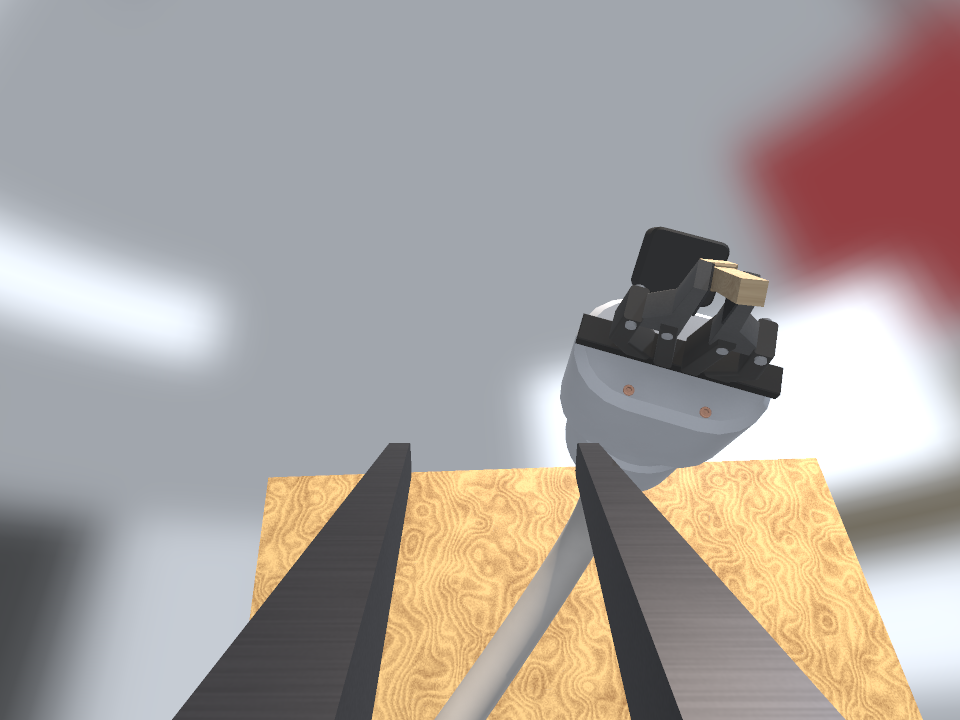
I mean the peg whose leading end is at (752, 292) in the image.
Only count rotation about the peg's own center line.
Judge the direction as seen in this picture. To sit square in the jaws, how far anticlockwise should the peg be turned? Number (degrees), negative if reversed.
-9
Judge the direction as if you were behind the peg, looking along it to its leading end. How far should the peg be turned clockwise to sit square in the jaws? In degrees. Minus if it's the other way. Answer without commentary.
-9
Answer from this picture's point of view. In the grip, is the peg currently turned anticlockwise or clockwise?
anticlockwise
